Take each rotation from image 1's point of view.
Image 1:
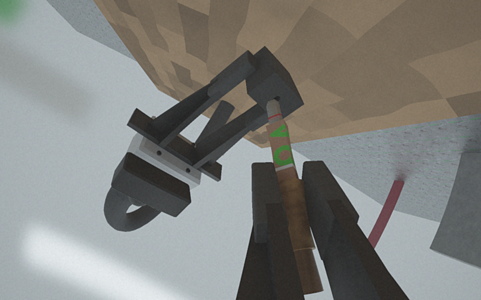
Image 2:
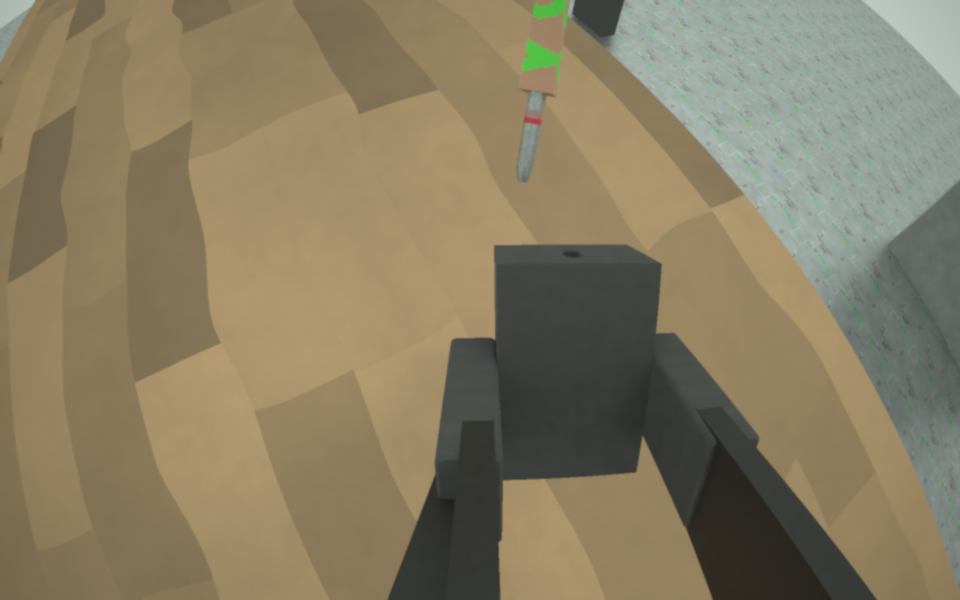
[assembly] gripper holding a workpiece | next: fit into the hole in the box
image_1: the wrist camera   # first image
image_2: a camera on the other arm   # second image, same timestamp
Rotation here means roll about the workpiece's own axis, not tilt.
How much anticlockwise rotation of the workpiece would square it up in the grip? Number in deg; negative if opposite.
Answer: -27
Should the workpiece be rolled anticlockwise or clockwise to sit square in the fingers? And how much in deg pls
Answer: clockwise, 27°
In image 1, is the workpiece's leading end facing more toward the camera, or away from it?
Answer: away
